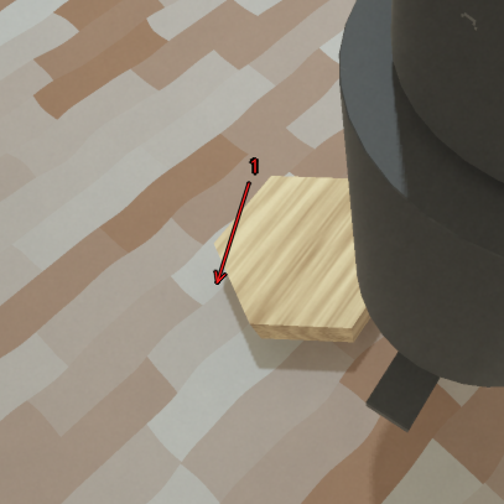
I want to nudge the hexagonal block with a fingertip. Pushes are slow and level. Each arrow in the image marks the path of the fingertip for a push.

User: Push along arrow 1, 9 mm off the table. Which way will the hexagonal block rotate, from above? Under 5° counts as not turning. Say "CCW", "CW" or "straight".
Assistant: CCW

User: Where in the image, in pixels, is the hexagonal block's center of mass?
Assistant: [311, 257]

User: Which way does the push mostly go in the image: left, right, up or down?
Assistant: down

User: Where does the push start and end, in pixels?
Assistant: From [248, 183] to [217, 282]
